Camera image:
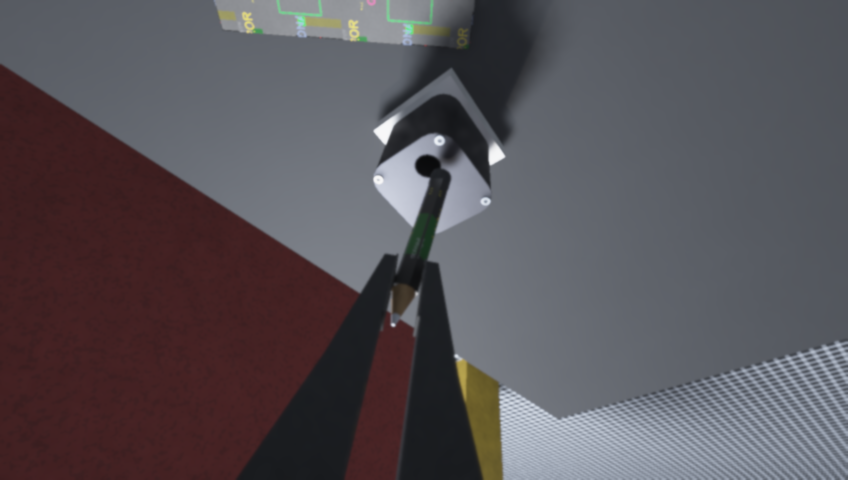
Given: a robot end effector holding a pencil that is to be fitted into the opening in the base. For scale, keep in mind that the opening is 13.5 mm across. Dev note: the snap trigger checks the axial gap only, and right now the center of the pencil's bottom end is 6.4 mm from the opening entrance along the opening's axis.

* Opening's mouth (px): (427, 166)
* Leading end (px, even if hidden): (441, 175)
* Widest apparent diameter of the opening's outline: 27 px
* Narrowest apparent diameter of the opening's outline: 23 px
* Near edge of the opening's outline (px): (429, 154)
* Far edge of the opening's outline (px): (426, 177)
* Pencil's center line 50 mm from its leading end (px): (418, 247)
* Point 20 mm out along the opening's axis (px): (423, 188)
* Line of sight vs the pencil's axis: 35.5°
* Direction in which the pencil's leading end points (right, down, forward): [0.22, -0.68, 0.70]
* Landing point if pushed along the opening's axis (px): (442, 169)

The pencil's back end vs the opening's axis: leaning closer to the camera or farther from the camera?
Farther

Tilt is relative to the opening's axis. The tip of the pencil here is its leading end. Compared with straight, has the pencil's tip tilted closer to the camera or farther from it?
Closer to the camera.

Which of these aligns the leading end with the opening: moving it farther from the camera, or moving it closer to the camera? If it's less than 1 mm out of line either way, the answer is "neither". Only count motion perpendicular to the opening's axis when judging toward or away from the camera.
neither

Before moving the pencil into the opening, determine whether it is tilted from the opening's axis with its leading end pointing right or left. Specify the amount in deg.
Right, 6.1°

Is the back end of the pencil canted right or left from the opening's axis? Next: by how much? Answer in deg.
Left, 6.1°
